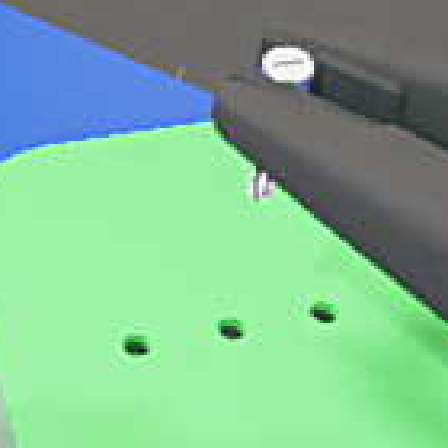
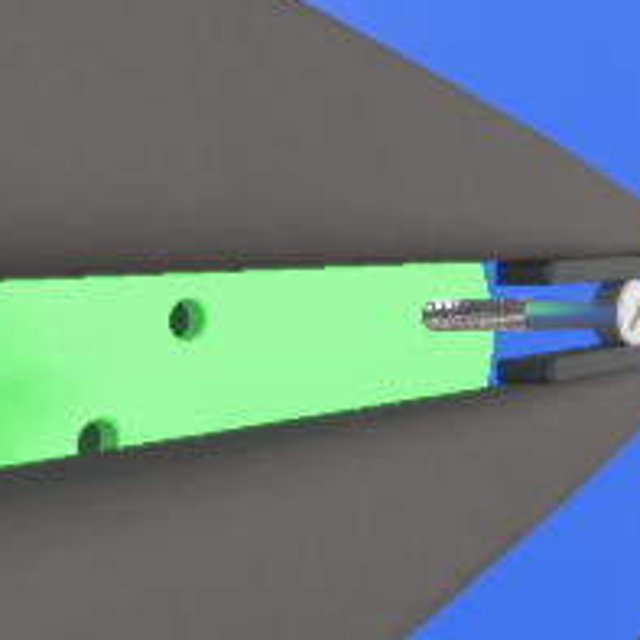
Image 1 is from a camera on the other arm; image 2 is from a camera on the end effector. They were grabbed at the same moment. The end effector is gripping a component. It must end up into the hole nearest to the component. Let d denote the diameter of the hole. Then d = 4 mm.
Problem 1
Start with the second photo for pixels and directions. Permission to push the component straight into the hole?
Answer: Yes. It's lined up and straight, so guide it straight in.
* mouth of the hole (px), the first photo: (232, 328)
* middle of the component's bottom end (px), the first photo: (259, 194)
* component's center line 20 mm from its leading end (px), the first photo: (287, 68)
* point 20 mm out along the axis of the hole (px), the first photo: (254, 230)
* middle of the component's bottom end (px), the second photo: (430, 315)
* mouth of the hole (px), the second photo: (188, 319)
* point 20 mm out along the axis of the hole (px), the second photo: (367, 317)
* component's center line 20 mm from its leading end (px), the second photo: (629, 312)
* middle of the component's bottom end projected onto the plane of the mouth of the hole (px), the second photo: (191, 319)
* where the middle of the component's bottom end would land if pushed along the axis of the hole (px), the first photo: (229, 326)
